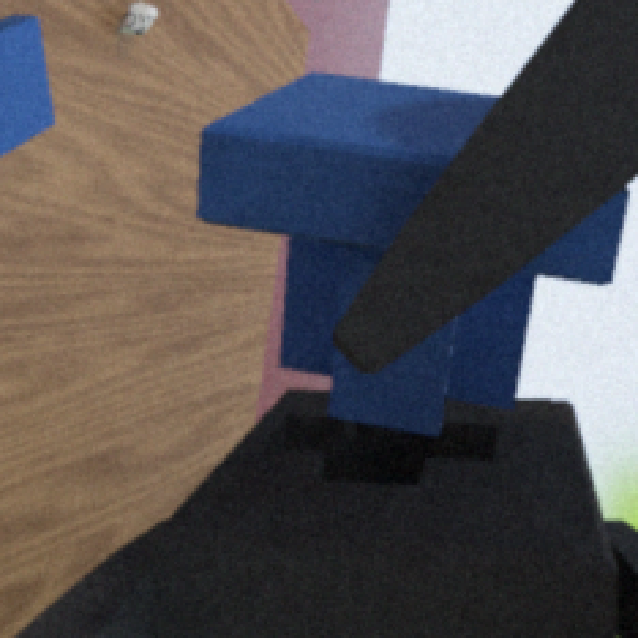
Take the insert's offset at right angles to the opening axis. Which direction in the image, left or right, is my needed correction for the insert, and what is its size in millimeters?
Left, 3.3 mm

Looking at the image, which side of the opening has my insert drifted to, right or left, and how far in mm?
Right, 3.3 mm

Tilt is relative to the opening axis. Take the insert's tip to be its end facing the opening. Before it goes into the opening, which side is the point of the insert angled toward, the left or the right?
It's angled toward the left.

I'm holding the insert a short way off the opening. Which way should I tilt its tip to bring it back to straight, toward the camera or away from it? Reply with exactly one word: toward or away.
toward

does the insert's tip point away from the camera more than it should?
yes

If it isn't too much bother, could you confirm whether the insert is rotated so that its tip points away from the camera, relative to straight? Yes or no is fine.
Yes
